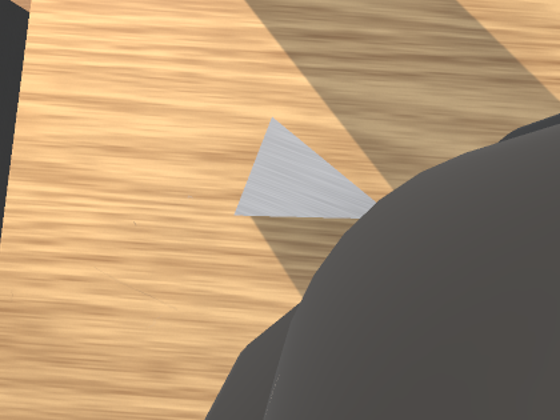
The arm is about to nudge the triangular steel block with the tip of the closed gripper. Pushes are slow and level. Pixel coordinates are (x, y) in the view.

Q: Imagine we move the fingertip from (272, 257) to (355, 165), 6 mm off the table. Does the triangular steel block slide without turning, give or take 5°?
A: No
